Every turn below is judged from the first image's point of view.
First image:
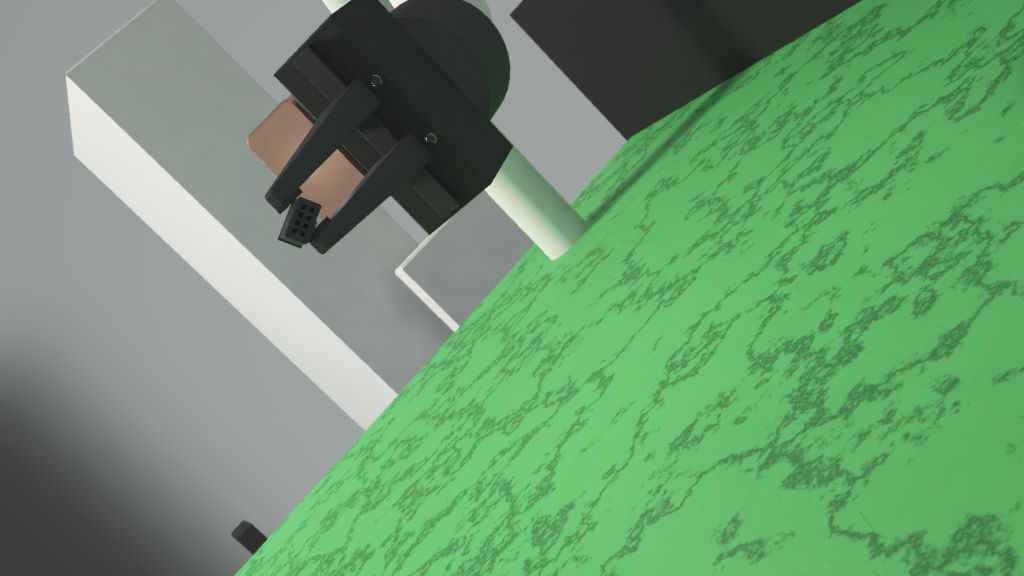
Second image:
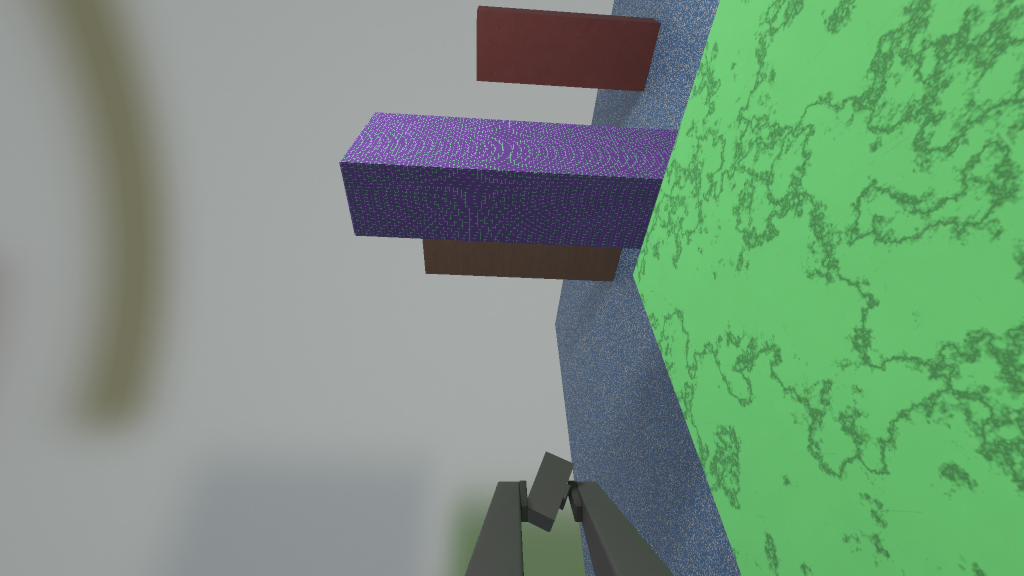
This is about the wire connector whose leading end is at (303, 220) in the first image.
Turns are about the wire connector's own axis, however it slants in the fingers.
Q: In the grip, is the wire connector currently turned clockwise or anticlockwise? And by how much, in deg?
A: 24 degrees anticlockwise

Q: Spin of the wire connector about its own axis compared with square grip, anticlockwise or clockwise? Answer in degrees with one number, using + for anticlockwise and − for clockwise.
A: 24
